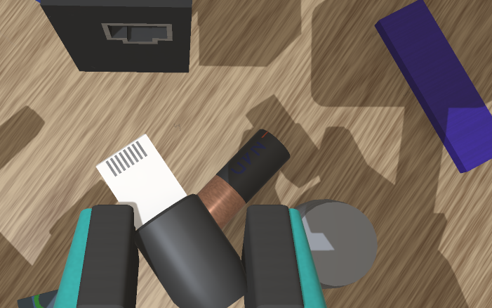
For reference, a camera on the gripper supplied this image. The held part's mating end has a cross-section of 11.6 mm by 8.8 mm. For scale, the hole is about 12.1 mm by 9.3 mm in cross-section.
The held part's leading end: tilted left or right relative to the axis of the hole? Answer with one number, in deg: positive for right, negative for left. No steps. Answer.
-34
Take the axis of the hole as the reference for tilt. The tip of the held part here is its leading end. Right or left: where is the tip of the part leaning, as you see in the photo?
left
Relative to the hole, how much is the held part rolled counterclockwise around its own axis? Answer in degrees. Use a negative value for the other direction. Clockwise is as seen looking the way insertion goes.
1
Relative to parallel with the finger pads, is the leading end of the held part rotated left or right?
Left
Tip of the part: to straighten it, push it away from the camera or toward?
Toward
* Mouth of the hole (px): (138, 32)
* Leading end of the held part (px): (122, 152)
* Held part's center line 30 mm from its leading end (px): (206, 278)
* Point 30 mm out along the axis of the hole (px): (135, 174)
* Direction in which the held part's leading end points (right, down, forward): [-0.56, -0.82, 0.12]
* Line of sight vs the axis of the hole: 69°
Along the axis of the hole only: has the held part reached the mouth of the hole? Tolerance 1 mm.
No
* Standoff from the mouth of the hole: 25.9 mm
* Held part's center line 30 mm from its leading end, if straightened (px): (118, 305)
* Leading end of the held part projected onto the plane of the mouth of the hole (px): (125, 27)
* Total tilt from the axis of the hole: 34°
